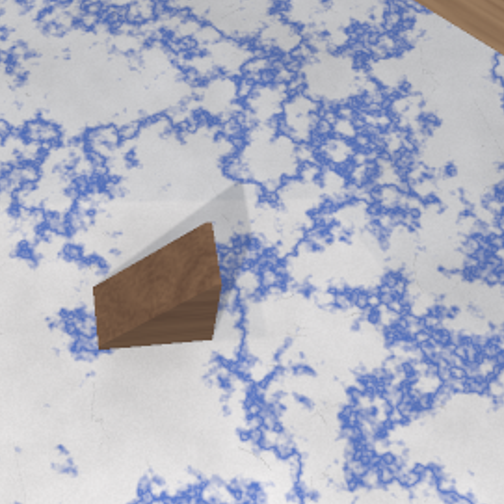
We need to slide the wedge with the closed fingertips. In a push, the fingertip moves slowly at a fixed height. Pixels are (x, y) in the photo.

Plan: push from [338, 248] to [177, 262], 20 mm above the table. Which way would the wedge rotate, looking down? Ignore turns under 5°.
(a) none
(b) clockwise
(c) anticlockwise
c
